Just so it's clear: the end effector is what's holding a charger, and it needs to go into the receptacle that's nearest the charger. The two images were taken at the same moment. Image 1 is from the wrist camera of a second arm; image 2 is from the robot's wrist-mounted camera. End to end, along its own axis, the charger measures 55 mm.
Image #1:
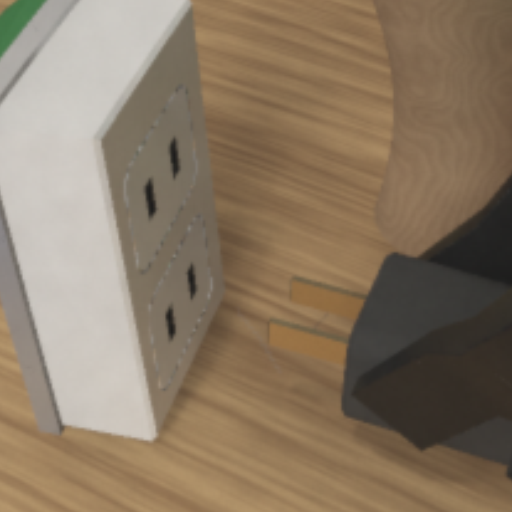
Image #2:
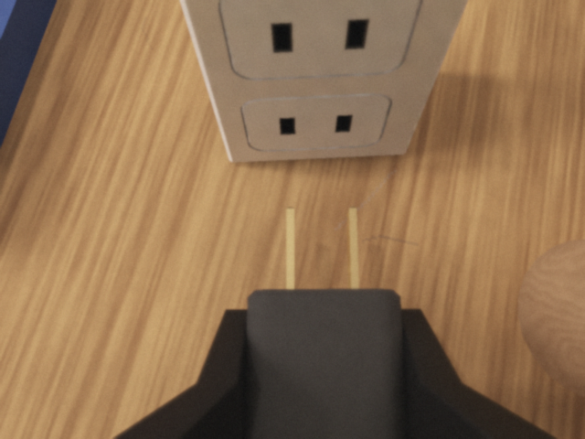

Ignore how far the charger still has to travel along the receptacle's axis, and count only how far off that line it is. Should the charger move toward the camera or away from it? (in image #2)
away

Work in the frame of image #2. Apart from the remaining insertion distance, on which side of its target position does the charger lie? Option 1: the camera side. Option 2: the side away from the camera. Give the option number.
1

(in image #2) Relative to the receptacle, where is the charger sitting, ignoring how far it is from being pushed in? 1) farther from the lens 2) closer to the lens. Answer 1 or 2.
2

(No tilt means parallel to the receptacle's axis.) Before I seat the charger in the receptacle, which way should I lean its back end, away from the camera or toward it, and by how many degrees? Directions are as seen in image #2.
Toward the camera, by 5 degrees.

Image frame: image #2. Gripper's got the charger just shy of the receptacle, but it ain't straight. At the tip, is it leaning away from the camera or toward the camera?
Toward

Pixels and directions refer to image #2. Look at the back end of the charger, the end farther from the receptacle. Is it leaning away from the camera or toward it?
Away

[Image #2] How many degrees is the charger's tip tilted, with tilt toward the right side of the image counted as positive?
3°

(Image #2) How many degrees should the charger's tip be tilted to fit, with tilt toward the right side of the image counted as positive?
-3°

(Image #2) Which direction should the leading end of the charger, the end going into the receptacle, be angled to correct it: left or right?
left
